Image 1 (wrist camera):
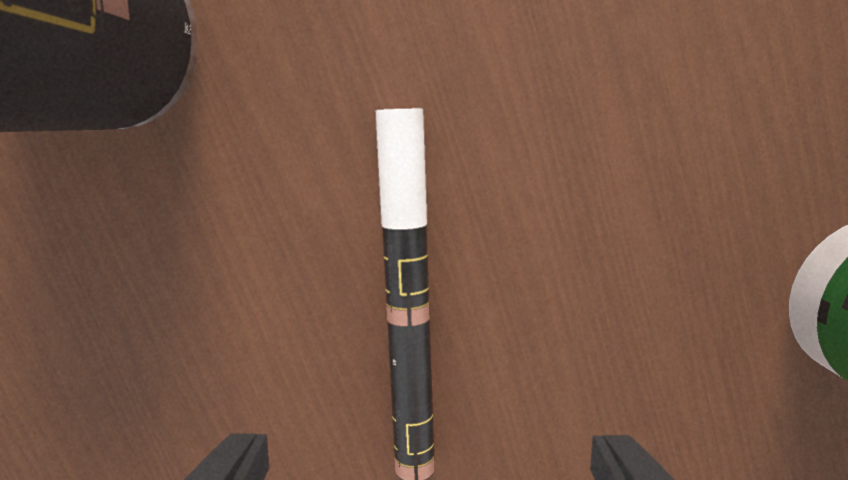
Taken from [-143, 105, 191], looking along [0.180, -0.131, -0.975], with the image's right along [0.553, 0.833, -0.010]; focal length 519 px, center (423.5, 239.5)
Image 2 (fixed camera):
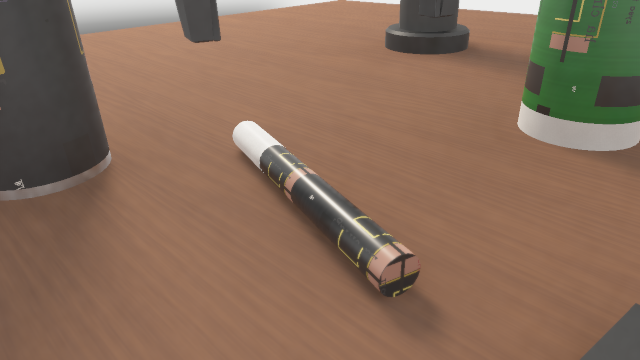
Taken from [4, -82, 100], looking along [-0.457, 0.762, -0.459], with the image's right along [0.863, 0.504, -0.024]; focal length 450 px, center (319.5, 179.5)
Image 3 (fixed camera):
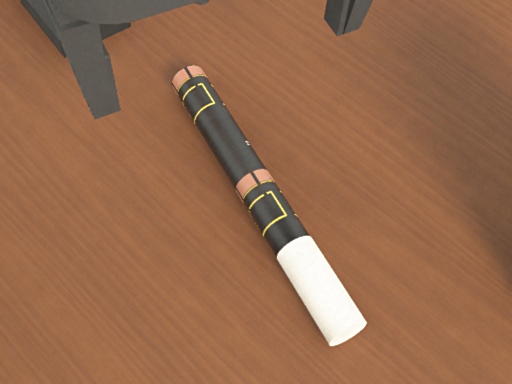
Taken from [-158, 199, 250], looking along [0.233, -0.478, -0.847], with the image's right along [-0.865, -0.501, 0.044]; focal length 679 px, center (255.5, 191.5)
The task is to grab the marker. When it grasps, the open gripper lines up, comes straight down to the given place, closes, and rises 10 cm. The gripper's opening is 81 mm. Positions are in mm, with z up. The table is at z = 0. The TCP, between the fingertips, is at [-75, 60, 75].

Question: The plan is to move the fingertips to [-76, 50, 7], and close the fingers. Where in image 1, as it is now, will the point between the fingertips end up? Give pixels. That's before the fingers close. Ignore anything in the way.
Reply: [405, 352]

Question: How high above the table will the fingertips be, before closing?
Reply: 7 mm

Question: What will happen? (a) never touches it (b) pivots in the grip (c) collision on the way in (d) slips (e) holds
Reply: e
